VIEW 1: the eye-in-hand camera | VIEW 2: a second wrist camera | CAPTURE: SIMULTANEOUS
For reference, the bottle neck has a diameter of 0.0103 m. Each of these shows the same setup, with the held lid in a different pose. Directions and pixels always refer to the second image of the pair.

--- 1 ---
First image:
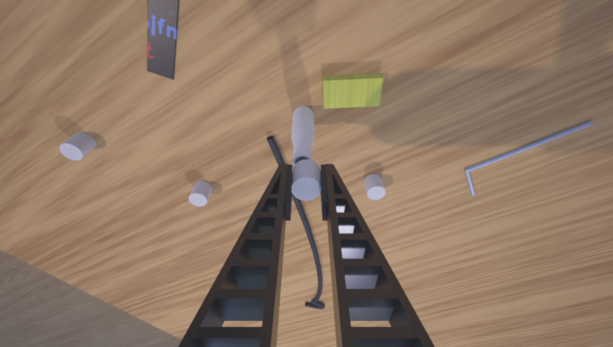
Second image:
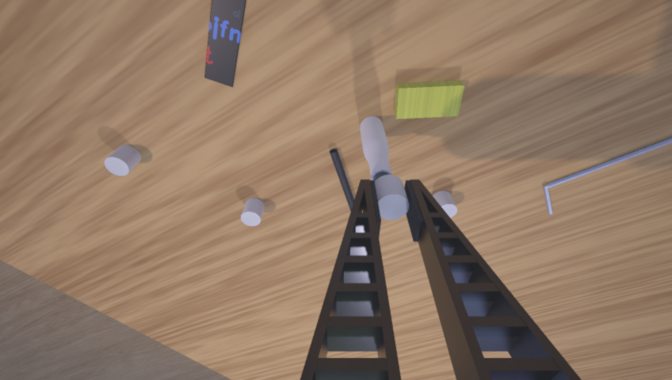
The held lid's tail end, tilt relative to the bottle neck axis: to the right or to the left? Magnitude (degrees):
0°
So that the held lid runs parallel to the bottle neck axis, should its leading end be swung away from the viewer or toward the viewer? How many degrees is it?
Toward, 2°
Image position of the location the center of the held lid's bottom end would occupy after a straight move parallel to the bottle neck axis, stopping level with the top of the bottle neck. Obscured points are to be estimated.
(386,180)
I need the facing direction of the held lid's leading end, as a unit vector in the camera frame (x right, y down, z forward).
[0.01, -0.59, 0.81]

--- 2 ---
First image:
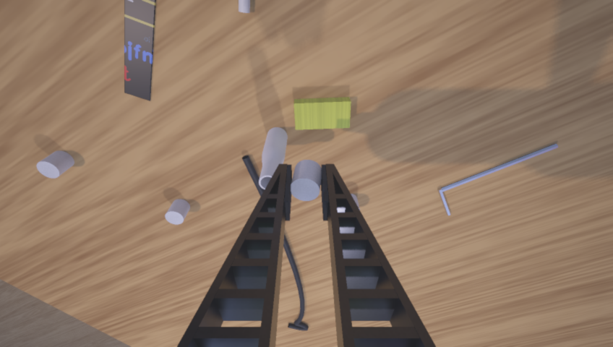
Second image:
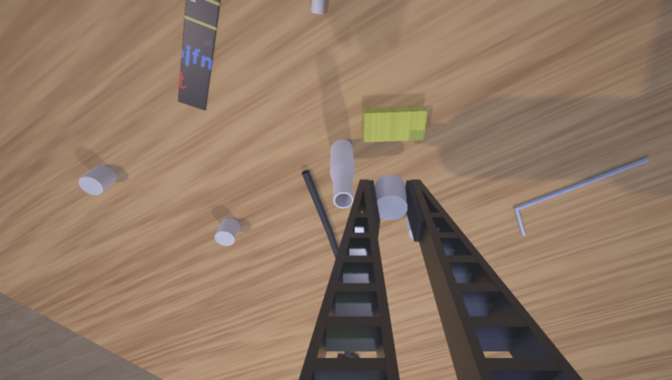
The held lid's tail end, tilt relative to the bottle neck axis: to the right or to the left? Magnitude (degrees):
Left, 7°
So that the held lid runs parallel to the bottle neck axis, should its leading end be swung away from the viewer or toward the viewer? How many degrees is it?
Away, 2°
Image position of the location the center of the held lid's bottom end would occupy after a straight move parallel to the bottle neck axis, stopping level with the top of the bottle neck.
(389,184)
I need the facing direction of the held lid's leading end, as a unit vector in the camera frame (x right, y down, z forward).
[0.12, -0.61, 0.78]

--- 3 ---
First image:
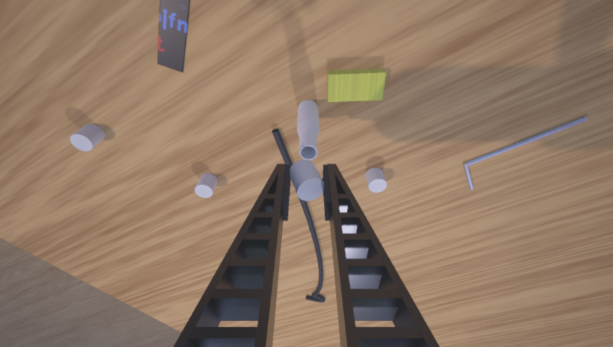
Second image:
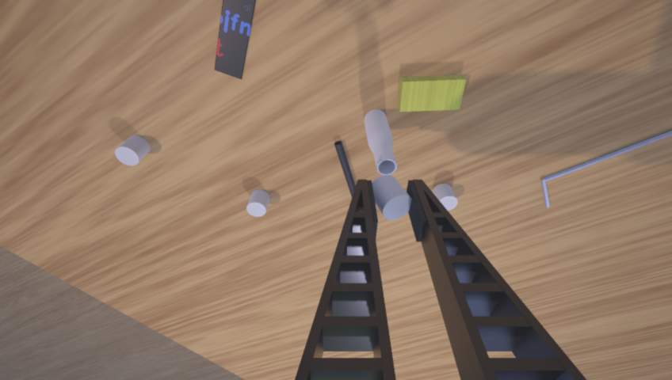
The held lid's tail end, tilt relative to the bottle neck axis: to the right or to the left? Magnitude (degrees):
Right, 17°
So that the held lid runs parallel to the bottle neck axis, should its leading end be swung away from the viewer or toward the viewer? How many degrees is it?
Away, 7°
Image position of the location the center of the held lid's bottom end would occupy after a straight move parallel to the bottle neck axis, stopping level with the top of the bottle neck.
(379,170)
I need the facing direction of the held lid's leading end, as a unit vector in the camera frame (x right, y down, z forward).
[-0.31, -0.60, 0.73]

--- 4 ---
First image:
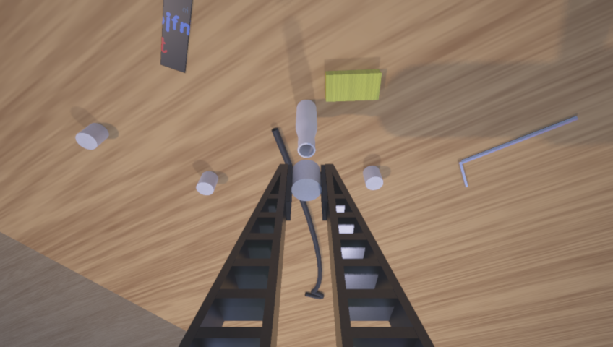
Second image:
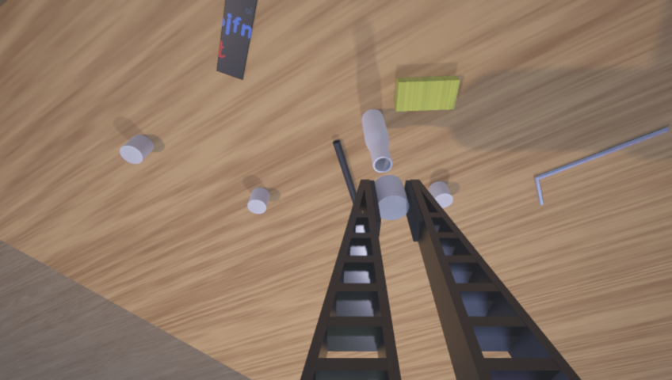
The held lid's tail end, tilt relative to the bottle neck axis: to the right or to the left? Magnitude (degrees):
0°
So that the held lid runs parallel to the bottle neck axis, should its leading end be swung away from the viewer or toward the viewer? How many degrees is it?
0°
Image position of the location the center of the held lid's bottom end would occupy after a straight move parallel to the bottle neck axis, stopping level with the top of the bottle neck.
(382,164)
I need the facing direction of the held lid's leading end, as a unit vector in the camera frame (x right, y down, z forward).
[0.00, -0.61, 0.79]
